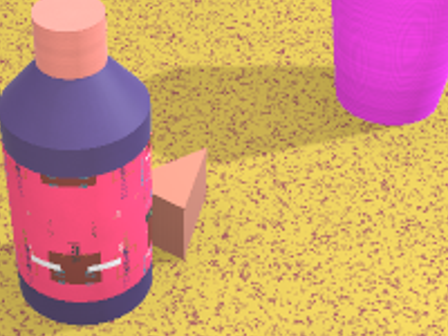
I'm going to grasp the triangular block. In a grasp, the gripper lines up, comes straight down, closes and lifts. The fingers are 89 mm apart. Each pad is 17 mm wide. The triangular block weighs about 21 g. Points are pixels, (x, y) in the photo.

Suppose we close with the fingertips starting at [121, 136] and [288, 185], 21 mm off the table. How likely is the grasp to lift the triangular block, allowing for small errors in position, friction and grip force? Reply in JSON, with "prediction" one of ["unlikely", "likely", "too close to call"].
{"prediction": "likely"}
